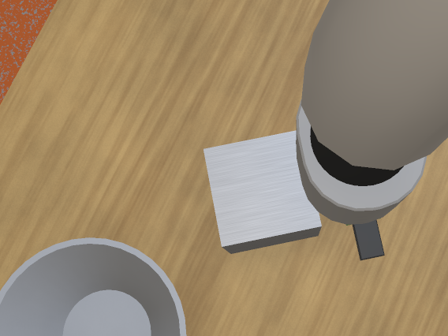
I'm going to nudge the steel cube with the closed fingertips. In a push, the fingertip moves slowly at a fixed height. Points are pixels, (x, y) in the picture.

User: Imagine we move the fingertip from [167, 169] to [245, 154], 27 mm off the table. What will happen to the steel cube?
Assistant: It slides, and turns clockwise by about 20° (seen from above).
